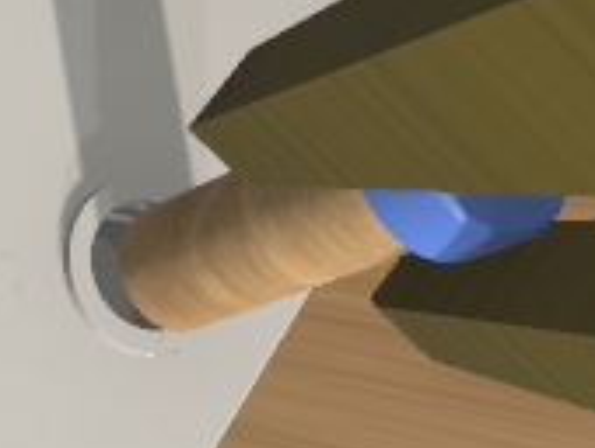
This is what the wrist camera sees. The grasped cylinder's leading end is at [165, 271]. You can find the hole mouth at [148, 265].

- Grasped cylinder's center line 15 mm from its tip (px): [276, 226]
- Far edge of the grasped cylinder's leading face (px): [203, 256]
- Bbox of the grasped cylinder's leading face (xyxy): [123, 221, 207, 321]

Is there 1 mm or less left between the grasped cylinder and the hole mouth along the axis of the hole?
Yes
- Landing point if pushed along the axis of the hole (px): [162, 272]

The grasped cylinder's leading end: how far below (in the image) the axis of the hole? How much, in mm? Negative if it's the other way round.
1

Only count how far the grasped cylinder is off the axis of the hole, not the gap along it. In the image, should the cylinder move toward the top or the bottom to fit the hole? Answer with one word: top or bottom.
top

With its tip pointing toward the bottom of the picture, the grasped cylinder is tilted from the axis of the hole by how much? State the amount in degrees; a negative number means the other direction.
1

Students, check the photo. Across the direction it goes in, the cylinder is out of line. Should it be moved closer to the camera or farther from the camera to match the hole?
Closer

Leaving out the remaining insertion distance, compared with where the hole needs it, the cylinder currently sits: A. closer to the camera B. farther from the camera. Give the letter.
B

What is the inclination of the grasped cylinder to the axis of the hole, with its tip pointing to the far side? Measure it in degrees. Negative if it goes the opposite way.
-5

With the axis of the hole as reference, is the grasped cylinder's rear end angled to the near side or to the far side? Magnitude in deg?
5° to the far side
